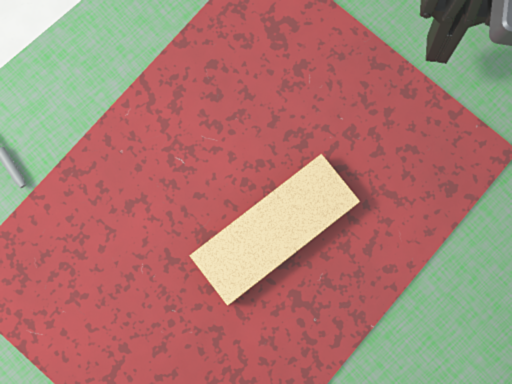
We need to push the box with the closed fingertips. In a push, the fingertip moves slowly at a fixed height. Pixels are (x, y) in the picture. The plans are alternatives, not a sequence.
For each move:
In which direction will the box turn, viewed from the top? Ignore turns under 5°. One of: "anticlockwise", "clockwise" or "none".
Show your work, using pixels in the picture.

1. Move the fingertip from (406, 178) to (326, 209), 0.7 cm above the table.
Center of mass: (274, 229)
The line of the push goes through the center of mass.
That leaves almost no lever to turn it.
Answer: none

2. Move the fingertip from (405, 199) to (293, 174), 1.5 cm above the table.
Center of mass: (274, 229)
Looking along the push, its line passes 4.5 cm right of the center of mass.
Pushing on the right turns it counterclockwise.
Answer: anticlockwise

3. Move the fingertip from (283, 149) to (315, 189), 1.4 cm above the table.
Center of mass: (274, 229)
Looking along the push, its line passes 4.4 cm left of the center of mass.
Pushing on the left turns it clockwise.
Answer: clockwise
